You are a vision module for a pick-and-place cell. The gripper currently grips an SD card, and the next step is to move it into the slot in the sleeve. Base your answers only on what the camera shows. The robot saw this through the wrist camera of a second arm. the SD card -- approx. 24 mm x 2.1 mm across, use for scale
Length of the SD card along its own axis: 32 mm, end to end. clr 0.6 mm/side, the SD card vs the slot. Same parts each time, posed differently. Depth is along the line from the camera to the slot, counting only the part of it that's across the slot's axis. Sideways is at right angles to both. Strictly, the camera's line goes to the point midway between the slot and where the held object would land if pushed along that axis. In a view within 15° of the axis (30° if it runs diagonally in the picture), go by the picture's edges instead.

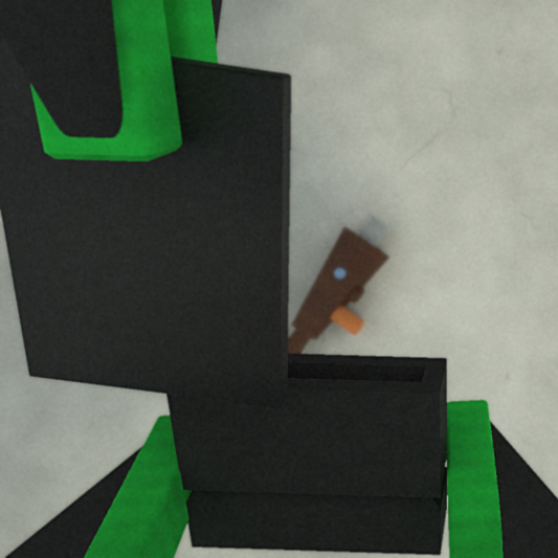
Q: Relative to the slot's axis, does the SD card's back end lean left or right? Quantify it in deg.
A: Right, 4.4°

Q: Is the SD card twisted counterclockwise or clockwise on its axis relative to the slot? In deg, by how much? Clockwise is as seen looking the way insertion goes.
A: 0.0°

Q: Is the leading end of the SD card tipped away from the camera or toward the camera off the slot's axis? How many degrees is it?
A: Away, 6.4°

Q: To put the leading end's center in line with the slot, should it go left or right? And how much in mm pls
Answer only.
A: Right, 14.8 mm

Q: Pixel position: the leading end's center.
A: (161, 387)

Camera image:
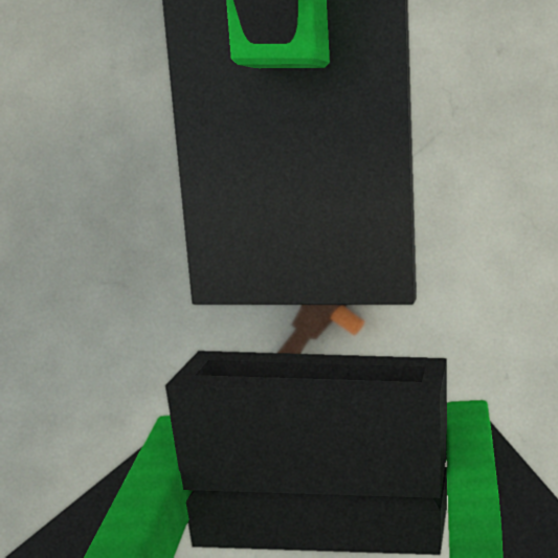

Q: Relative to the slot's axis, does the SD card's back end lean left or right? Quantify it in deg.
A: Right, 0.9°

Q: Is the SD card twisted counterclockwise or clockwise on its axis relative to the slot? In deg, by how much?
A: Counterclockwise, 0.3°

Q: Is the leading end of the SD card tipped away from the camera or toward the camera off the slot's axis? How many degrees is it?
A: Toward, 8.3°

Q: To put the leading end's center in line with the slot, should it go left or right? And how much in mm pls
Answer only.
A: Right, 0.2 mm

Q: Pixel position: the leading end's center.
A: (305, 302)
